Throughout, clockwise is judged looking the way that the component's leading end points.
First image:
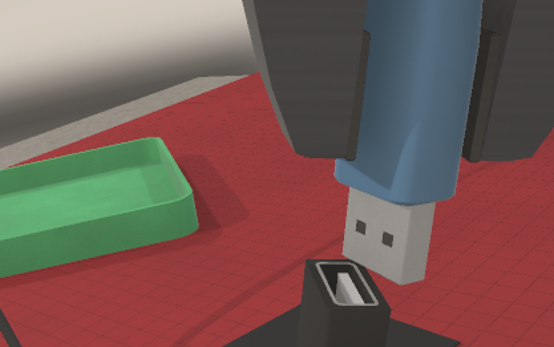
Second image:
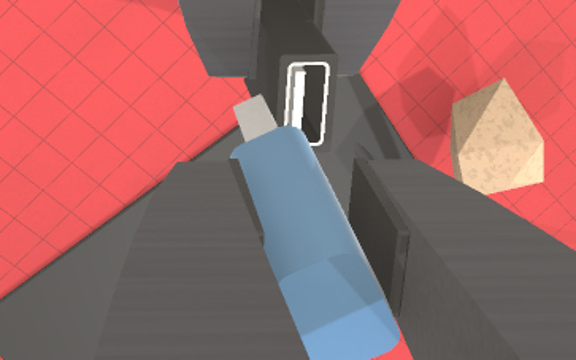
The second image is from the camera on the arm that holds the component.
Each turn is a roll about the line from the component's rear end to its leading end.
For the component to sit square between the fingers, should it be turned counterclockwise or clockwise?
clockwise
